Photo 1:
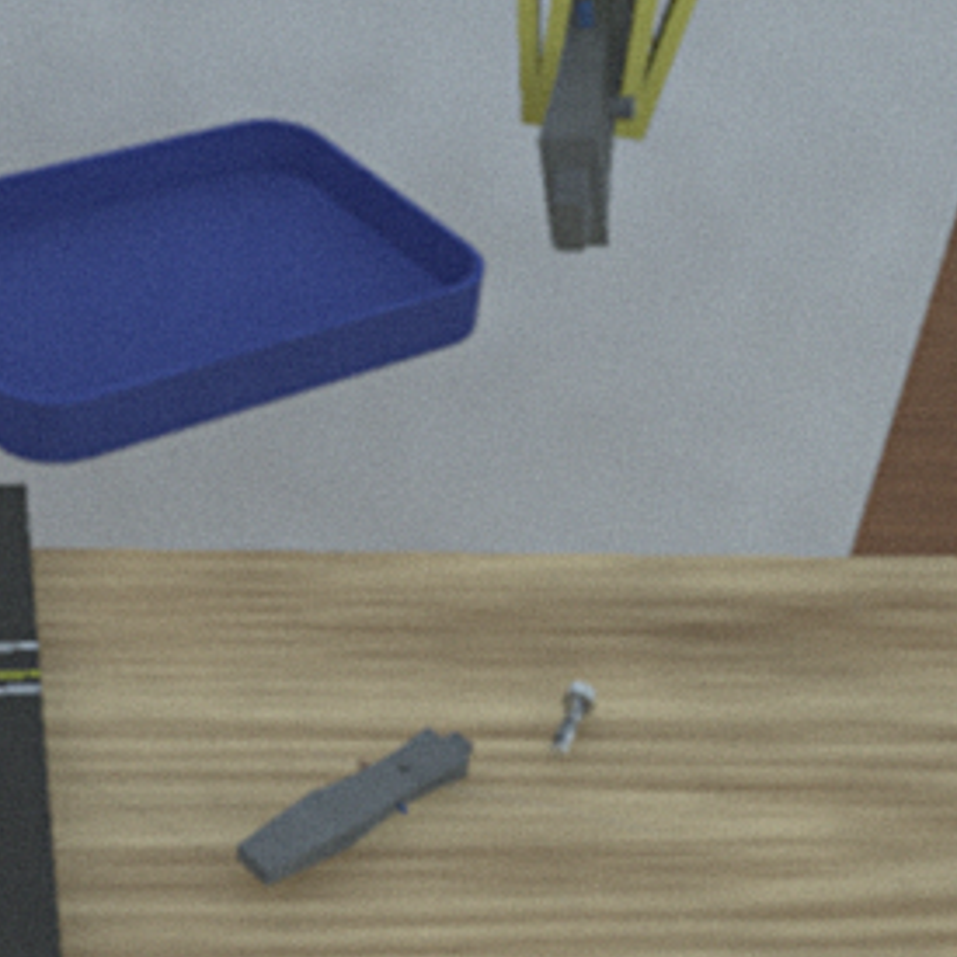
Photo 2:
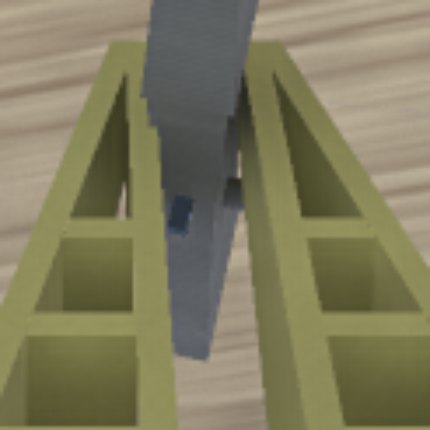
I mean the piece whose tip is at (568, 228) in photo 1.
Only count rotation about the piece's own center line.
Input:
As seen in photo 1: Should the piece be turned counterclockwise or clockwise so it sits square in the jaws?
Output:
Clockwise

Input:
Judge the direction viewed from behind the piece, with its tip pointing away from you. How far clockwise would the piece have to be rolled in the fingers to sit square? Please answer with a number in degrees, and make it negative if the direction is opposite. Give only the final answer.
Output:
-14

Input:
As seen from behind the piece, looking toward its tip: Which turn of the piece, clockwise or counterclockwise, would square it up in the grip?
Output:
Counterclockwise
